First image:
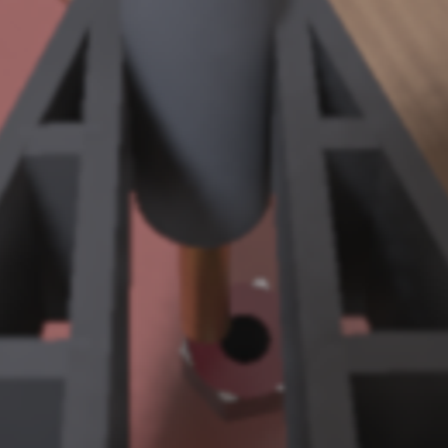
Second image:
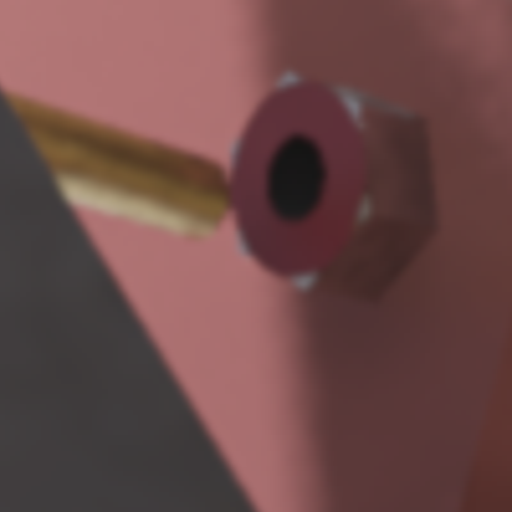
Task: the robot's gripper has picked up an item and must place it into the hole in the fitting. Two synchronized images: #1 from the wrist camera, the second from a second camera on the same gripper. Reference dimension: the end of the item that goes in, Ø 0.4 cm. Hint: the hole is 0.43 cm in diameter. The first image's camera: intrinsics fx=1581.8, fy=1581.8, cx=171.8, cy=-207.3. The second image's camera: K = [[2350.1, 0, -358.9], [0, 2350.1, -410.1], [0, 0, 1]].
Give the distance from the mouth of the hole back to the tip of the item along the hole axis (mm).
2.7 mm

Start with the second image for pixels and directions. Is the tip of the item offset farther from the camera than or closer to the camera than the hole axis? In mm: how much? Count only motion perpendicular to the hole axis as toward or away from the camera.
farther, 2.4 mm

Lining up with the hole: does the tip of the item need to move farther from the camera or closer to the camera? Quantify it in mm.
closer, 2.4 mm

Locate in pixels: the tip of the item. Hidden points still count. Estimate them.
x=213, y=202

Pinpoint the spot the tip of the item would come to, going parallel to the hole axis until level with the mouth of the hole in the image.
x=256, y=211

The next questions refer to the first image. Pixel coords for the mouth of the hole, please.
x=244, y=338

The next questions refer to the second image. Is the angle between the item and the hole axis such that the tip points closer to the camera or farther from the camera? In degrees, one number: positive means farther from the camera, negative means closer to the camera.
-4

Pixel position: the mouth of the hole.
x=296, y=178

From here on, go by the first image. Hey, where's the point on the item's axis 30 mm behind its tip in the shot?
x=200, y=81

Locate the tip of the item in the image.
x=205, y=324

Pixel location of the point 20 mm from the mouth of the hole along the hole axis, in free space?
x=248, y=218

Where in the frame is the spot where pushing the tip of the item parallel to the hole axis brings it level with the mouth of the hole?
x=205, y=339
